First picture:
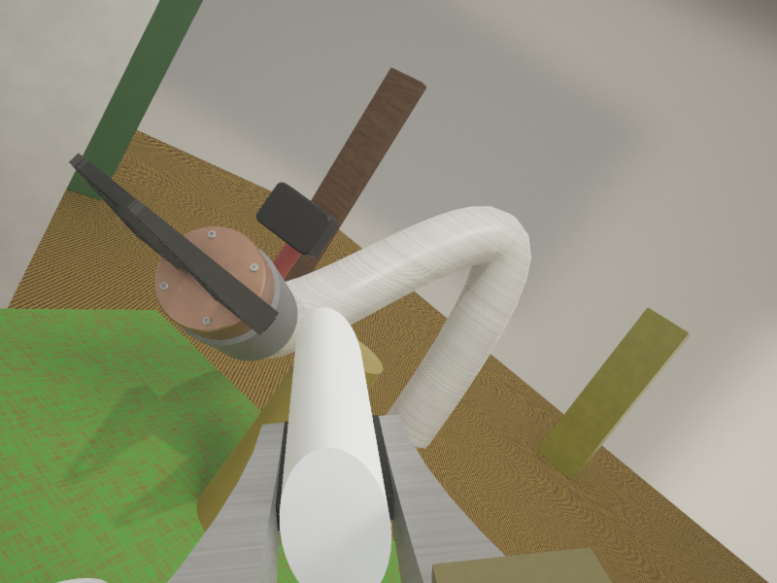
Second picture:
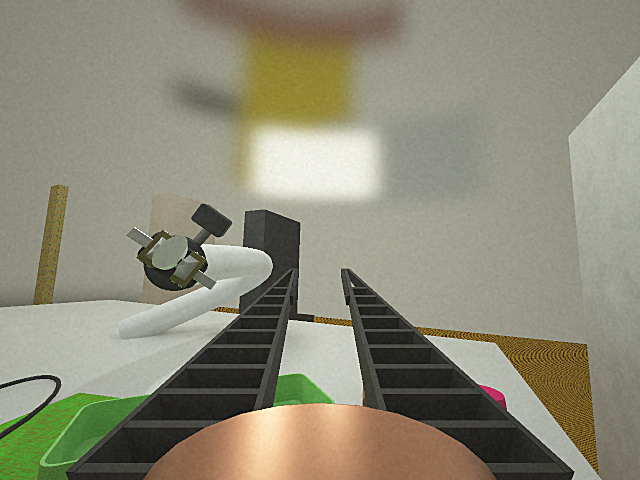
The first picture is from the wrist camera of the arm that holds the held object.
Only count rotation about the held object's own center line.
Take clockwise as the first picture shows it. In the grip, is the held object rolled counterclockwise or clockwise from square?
Counterclockwise
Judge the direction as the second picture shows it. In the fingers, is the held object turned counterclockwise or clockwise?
Clockwise
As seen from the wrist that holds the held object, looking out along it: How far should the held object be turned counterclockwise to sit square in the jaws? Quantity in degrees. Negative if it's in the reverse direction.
-5.3
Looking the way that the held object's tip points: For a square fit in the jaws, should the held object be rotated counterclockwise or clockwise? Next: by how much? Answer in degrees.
5.3 degrees clockwise
